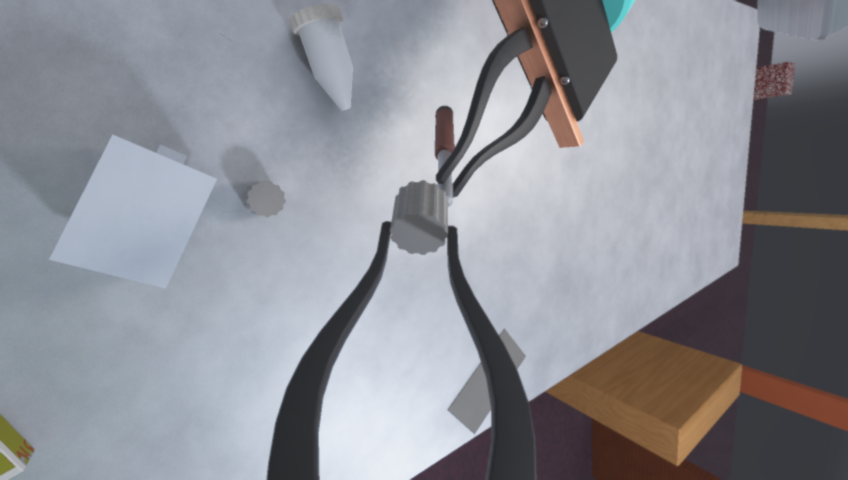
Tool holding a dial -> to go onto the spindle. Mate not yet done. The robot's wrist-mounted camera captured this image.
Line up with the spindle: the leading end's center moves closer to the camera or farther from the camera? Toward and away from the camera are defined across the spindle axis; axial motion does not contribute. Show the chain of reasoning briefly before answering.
Leading end at (421, 201), spindle at (445, 204)
Gap along the axis ≈ 3.4 mm
Pushed straight on, it lands at (421, 197)
Its miss has a component of 6.5 px closer to the camera
Scale that way ≈ 1.81 px/mm
Offset = 6.5 / 1.81 = 3.6 mm
Answer: farther
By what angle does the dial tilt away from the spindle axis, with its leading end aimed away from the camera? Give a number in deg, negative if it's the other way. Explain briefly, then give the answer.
If it were straight, the dial would be seen about 38° from end-on
It's seen about 38° from end-on
Its back end leans 38 - 38 = 0°
Answer: 0
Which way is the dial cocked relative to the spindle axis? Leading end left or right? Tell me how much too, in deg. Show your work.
Leading end at (421, 201)
20 mm back along its center line: (418, 233)
If it were straight, that would be at (419, 233)
The difference has a component of 0.1 px left
At about 2.55 px/mm, that's 0.1 / 2.55 = 0.0 mm
Its back end leans asin(0.0 / 20) = 0° that way
Answer: 0°
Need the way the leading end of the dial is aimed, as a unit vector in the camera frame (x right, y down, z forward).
[0.05, -0.70, 0.71]
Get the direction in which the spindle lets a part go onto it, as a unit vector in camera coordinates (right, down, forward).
[0.04, -0.69, 0.72]
